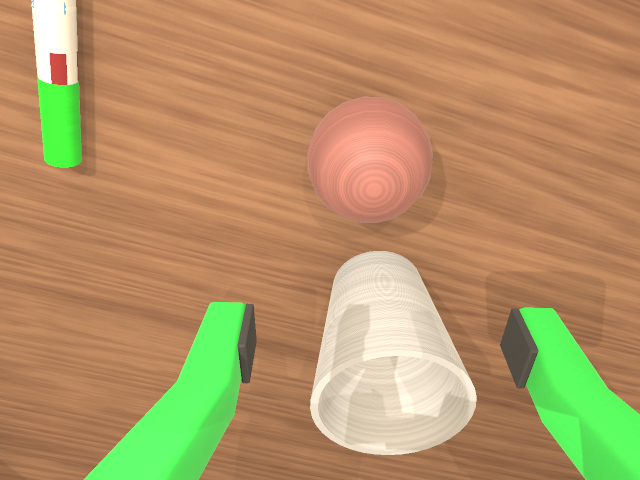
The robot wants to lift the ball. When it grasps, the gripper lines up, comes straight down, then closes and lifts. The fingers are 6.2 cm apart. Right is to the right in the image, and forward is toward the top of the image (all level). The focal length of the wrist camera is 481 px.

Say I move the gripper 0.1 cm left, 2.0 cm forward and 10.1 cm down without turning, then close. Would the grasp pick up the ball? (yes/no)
no

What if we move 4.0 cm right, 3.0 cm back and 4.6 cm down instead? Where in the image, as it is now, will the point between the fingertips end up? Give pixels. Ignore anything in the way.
(472, 296)
